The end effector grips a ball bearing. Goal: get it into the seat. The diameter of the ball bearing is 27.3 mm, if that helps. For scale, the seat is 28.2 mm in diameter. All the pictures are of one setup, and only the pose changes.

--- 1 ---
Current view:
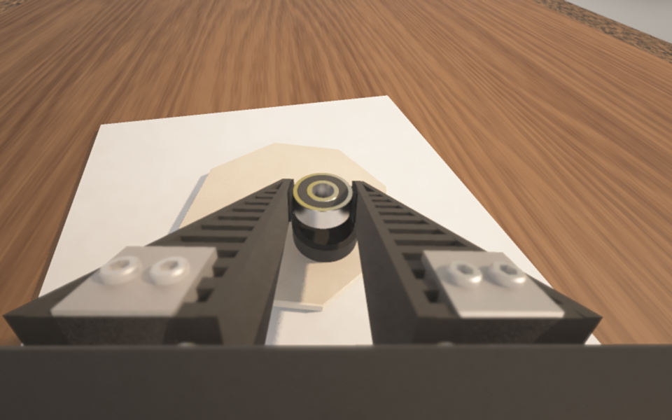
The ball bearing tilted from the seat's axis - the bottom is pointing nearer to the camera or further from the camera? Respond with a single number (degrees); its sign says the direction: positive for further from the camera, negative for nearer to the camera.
-6
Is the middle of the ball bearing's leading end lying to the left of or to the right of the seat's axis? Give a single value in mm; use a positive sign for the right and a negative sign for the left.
-2.4
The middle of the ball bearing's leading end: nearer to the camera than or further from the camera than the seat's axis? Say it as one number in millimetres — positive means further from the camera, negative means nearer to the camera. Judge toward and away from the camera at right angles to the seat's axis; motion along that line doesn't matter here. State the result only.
0.0
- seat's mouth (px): (326, 220)
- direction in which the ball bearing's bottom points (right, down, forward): [-0.06, 0.72, 0.70]

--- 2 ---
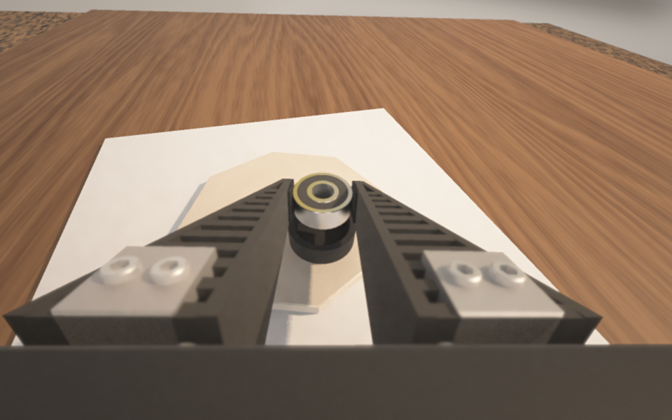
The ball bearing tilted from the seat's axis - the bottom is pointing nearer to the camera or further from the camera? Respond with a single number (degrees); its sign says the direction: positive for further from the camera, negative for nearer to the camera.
0
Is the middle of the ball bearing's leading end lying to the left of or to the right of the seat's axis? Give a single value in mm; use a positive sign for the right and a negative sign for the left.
0.0
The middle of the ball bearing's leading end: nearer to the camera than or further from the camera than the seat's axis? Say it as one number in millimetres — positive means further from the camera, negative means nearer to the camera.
0.0
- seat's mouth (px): (322, 222)
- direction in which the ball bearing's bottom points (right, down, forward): [-0.05, 0.69, 0.72]

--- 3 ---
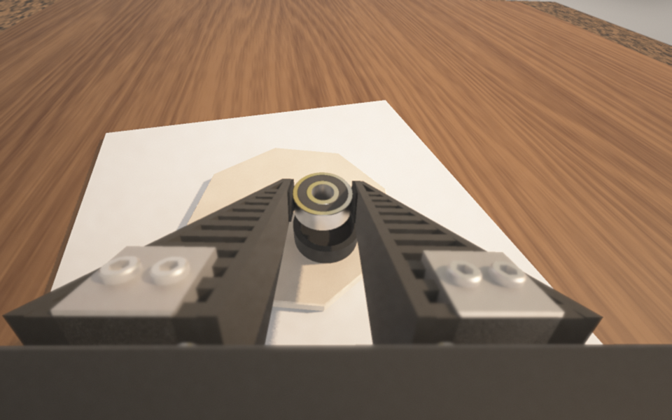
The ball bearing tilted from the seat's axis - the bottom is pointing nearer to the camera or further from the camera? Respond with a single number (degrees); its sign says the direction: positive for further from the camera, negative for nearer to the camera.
0
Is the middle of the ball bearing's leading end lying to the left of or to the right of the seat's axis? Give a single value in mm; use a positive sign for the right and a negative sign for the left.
-2.5
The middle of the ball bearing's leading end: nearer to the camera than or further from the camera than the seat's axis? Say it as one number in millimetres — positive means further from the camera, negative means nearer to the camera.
-1.1
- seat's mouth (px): (326, 222)
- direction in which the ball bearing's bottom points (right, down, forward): [-0.06, 0.65, 0.76]

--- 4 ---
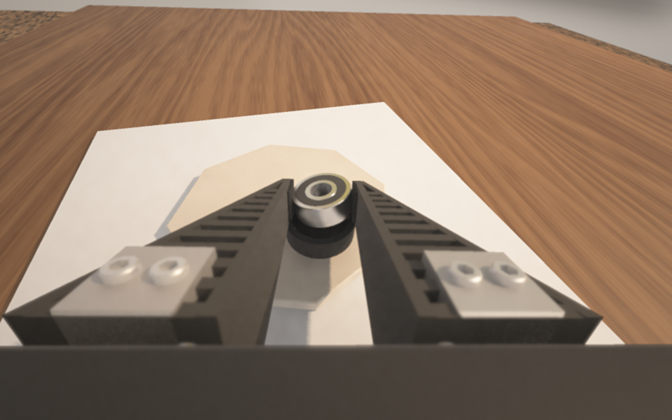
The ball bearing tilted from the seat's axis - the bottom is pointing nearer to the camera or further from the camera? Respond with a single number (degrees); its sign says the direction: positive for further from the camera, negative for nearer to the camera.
-5
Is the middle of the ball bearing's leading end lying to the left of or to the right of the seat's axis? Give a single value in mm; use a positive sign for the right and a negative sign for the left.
1.9
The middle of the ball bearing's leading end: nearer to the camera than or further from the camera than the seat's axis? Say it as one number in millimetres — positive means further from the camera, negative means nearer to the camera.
1.3
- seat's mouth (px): (320, 215)
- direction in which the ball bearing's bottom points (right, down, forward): [0.13, 0.74, 0.66]

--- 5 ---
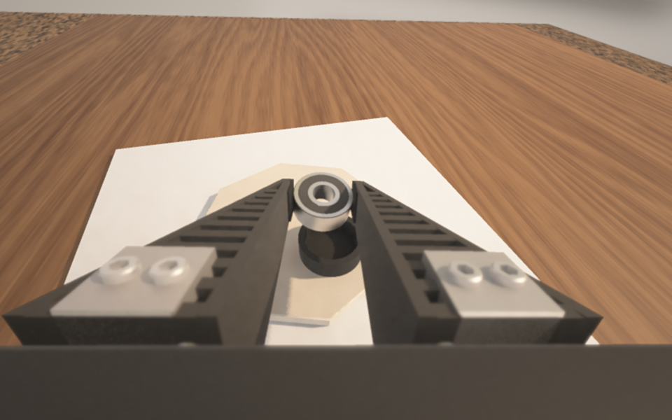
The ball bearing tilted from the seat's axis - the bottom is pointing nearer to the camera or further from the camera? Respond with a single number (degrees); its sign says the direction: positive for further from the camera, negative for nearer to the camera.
7
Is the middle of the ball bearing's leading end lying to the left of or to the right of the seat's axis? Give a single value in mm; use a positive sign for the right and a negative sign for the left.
-5.7
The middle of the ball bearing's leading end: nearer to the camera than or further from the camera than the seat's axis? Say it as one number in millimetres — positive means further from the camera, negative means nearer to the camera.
2.9
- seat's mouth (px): (331, 236)
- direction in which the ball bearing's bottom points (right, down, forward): [-0.15, 0.59, 0.79]

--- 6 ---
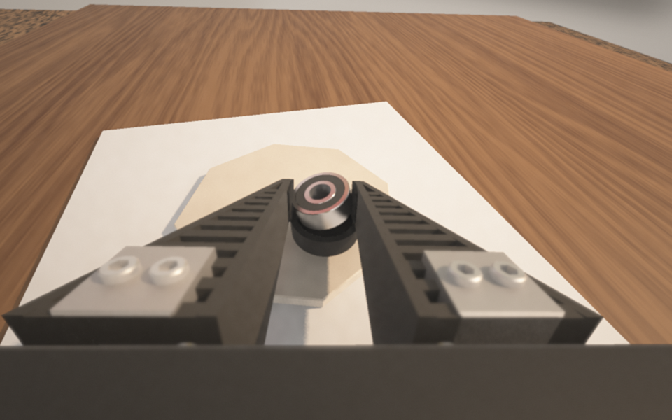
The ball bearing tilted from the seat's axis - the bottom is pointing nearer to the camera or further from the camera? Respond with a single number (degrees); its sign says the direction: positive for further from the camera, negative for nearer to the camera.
1
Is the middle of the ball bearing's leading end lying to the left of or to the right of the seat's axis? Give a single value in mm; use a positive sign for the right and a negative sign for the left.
-0.4
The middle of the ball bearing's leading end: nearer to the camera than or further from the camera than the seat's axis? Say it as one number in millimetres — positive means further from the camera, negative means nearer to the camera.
0.0
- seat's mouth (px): (325, 213)
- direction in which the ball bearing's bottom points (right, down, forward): [0.21, 0.66, 0.72]

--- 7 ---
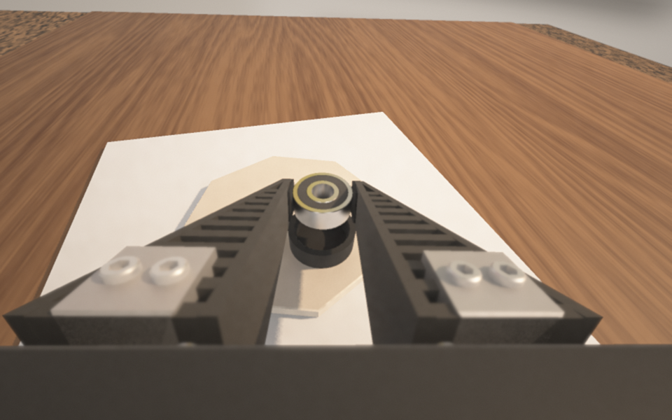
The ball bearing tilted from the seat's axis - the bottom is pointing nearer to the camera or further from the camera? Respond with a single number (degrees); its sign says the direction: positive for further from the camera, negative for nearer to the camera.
0
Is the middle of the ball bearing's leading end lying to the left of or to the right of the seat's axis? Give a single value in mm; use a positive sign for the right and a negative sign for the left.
0.0
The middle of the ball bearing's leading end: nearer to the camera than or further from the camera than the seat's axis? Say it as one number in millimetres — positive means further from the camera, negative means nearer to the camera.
0.3
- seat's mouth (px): (322, 227)
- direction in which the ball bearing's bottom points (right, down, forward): [-0.05, 0.69, 0.72]

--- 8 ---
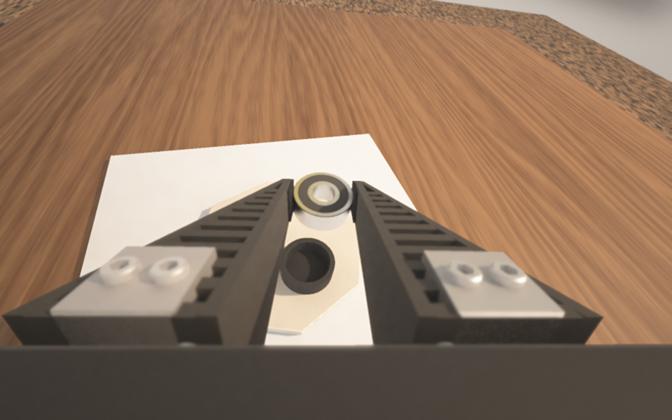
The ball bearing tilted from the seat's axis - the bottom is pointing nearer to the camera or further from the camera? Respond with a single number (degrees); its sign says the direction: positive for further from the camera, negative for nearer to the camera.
0
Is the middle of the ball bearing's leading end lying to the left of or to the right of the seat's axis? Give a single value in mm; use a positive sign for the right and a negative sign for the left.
3.6
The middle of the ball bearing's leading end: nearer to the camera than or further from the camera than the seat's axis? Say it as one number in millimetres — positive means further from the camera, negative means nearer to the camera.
1.1
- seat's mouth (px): (307, 260)
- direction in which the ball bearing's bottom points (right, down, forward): [-0.13, 0.62, 0.78]
